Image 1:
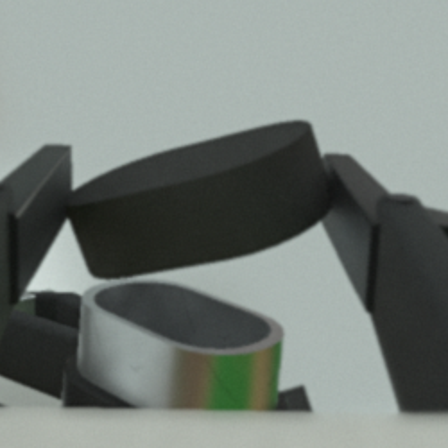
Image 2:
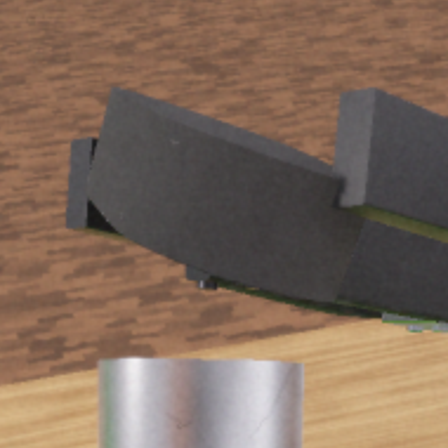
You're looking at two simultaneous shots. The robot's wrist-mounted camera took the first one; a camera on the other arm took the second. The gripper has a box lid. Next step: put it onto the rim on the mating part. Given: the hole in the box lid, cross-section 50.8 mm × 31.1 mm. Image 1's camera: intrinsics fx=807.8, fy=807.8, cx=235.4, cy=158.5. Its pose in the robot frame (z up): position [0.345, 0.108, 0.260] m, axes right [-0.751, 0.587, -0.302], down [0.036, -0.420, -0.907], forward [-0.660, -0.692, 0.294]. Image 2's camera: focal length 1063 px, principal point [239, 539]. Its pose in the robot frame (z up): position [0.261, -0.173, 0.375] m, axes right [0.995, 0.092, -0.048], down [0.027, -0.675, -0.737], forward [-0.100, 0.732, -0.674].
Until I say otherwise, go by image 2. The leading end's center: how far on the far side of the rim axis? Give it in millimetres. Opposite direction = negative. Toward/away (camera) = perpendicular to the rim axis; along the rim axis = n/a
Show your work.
Image 2: leading end at [205, 242], rim at [201, 365]
Image 1: leading end at [209, 234], rim at [180, 312]
Let g be the gap along the axis, d the offset away from image 2's camera, and s the offset to the right in image 2
s ≈ 0.5 mm
In image 2 it looks 19.0 mm out along the axis: 1.0 g - 0.03 d = 19.0
In image 1 it looks 4.7 mm across the axis (right is positive): 0.73 d - 0.69 s = 4.7
Solving: g = 19.2 mm, d = 6.9 mm
Answer: +6.9
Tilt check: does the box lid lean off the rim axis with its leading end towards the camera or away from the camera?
Away
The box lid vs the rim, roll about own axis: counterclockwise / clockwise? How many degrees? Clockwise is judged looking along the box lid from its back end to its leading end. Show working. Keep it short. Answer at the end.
Across its leading end, its midline runs from [97, 210] to [304, 271]
Matched to the rim, that would run from [96, 204] to [311, 278]
So it's rolled about 18° counterclockwise
Answer: Counterclockwise, 18°
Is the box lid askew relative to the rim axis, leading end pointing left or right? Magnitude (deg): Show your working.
Leading end at [205, 242]
10 mm back along its center line: [225, 178]
If it were straight, that would be at [206, 176]
The difference has a component of 19.1 px right
At about 6.48 px/mm, that's 19.1 / 6.48 = 2.9 mm
Its back end leans asin(2.9 / 10) = 17° that way, so its leading end points left
Answer: Left, 17°
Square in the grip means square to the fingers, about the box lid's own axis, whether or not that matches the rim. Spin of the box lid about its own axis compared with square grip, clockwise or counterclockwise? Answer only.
Clockwise
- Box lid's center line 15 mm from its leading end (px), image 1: [186, 168]
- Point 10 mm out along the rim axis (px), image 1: [183, 268]
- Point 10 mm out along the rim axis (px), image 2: [201, 298]
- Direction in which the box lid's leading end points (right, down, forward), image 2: [-0.32, 0.87, 0.38]
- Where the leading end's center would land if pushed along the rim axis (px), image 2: [204, 366]
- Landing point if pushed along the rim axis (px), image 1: [201, 322]
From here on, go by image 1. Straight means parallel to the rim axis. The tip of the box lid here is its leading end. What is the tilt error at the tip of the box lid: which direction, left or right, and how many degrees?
Right, 24°
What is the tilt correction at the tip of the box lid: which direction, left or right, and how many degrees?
Left, 24°
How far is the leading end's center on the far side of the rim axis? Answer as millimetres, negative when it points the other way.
-5.0
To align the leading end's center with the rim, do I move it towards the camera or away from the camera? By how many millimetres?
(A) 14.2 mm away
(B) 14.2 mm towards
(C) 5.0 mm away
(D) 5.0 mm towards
C
